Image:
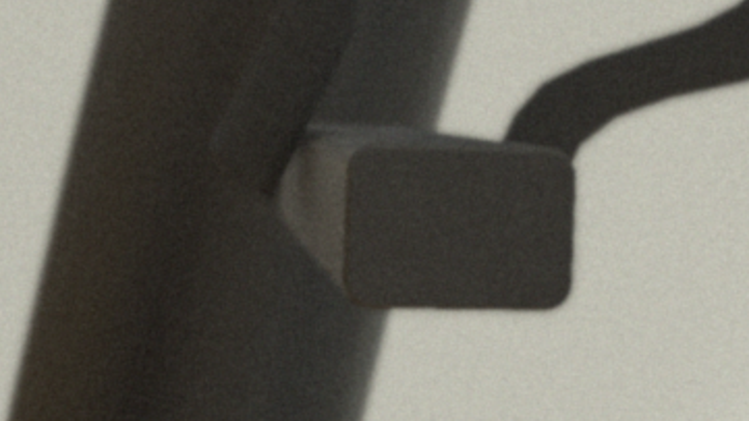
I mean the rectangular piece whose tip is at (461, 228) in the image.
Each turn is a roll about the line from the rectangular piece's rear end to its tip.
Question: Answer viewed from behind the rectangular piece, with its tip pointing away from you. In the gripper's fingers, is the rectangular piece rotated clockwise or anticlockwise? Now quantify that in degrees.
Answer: clockwise, 24°
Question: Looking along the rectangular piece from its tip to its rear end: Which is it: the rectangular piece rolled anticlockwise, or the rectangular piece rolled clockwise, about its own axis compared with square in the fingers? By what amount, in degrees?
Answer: anticlockwise, 24°
